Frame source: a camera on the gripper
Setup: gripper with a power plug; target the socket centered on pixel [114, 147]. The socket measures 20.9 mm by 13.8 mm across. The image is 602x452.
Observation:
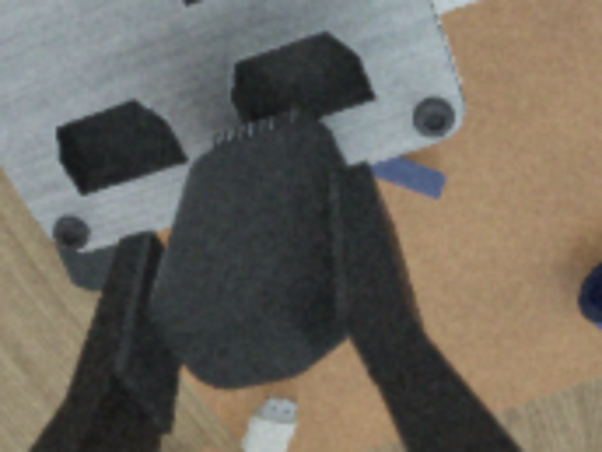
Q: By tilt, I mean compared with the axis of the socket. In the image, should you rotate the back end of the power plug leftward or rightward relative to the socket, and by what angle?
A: Rightward, 3°
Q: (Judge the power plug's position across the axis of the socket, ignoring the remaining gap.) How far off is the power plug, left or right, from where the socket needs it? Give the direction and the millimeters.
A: 25.2 mm right
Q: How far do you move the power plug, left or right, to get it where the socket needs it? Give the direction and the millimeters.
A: 25.2 mm left
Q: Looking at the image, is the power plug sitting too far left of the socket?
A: No
